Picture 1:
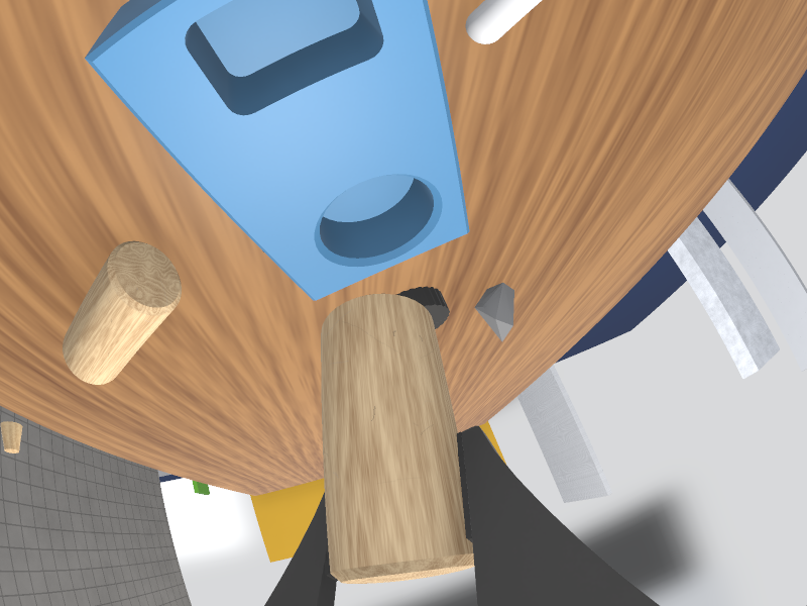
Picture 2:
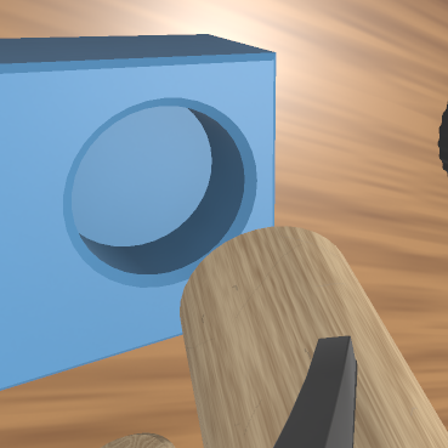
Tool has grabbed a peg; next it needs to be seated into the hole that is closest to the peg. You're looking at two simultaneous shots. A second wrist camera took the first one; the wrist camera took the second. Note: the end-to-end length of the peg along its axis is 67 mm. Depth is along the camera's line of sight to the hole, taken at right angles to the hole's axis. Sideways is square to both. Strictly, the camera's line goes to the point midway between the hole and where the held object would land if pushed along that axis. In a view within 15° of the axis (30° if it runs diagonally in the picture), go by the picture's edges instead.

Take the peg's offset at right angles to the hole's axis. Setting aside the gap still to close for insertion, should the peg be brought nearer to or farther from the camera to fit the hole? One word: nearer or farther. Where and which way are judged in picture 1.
nearer
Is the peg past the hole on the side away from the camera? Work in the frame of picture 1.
Yes
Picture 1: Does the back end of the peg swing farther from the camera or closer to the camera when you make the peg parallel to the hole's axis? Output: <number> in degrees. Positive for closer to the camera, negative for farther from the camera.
-15.8
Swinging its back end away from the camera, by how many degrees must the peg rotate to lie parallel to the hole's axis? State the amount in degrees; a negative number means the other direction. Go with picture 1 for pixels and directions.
15.8
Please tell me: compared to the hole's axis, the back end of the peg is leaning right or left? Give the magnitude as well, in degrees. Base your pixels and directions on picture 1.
Left, 9.7°
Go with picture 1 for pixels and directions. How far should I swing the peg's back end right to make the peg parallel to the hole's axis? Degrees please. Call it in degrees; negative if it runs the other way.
9.7
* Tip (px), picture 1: (377, 327)
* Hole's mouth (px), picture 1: (380, 225)
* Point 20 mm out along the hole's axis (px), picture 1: (402, 278)
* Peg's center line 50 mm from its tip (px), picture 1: (398, 504)
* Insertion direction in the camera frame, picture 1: [-0.34, -0.83, 0.44]
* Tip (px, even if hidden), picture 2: (266, 294)
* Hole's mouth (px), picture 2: (169, 195)
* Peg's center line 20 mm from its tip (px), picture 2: (294, 368)
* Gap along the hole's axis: 26.9 mm
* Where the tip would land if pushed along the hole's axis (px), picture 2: (204, 243)
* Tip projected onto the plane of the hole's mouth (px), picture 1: (351, 254)
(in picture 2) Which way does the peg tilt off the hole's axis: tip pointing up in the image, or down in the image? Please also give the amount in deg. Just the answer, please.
Up, 17.7°
